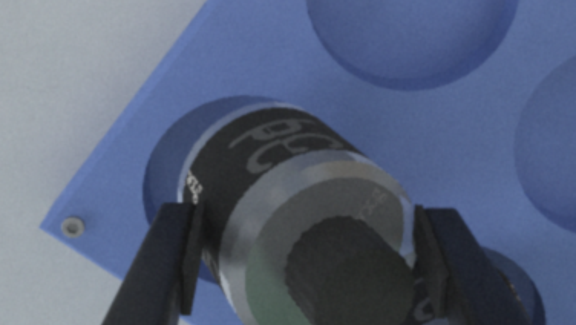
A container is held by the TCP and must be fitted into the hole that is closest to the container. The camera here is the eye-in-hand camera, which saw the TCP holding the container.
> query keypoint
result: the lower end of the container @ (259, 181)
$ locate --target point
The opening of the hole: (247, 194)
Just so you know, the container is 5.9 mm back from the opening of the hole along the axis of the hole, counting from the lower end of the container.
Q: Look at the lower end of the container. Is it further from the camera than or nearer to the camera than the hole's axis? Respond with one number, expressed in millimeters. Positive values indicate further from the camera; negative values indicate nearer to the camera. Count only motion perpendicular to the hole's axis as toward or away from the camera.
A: -5.7
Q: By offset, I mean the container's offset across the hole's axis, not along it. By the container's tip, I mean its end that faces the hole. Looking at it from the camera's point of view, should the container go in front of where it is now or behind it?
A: behind
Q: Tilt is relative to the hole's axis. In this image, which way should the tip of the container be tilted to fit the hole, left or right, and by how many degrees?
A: Right, 21 degrees
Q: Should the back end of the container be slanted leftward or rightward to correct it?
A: It should be slanted leftward.
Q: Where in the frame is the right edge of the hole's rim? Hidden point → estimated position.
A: (350, 200)
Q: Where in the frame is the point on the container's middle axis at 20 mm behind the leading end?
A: (296, 223)
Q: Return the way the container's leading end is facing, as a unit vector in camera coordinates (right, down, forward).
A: [-0.41, -0.23, 0.88]
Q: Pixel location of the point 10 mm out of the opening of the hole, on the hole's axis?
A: (245, 215)
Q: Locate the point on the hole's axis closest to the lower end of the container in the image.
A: (246, 206)
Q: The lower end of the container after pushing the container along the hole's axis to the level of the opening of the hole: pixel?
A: (259, 169)
